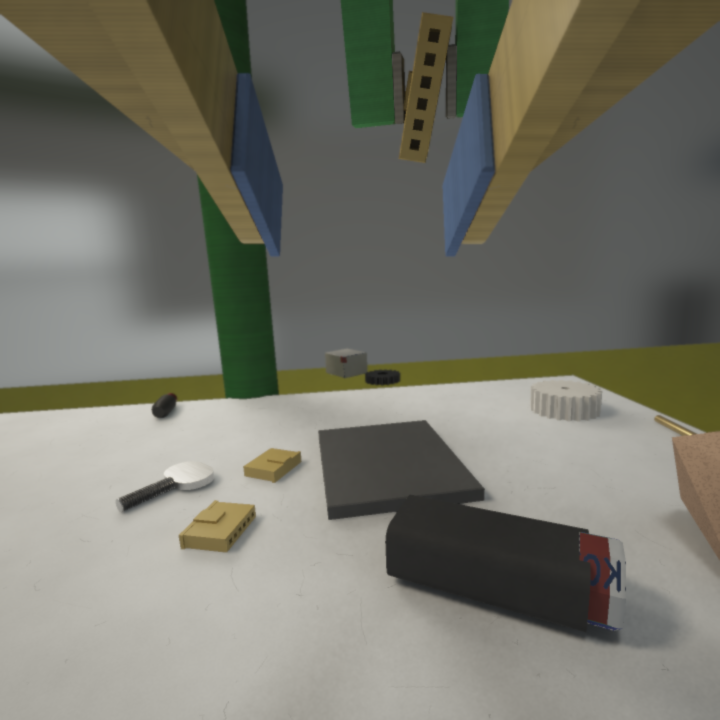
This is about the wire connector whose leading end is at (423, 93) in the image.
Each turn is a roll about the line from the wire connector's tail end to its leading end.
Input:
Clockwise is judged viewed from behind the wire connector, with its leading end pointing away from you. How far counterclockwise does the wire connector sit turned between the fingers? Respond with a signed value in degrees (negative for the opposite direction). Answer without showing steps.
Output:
13
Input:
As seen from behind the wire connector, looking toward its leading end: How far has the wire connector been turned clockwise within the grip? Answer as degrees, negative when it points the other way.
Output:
-13
